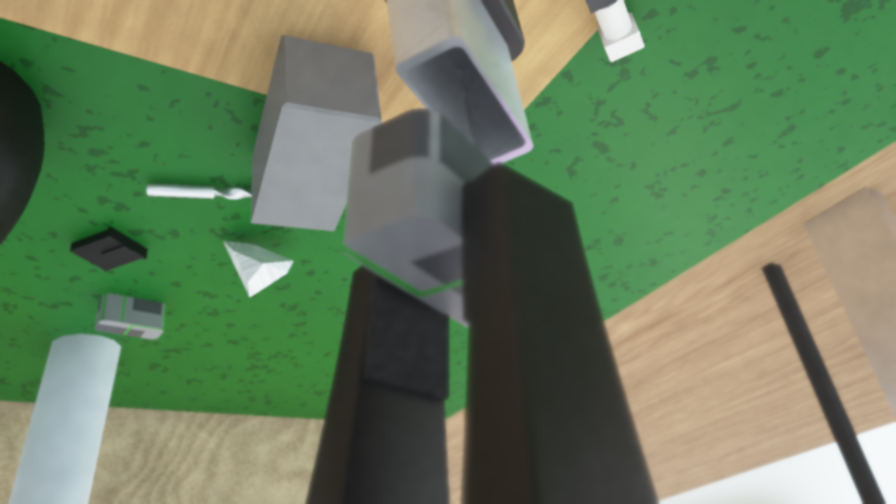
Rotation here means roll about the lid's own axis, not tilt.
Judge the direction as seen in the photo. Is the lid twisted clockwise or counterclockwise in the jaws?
clockwise

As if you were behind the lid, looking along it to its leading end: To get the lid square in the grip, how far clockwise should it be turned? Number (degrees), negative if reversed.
-16

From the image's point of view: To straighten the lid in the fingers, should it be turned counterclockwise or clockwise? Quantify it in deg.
counterclockwise, 16°

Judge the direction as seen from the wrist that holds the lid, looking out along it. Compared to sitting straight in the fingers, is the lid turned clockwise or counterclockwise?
clockwise
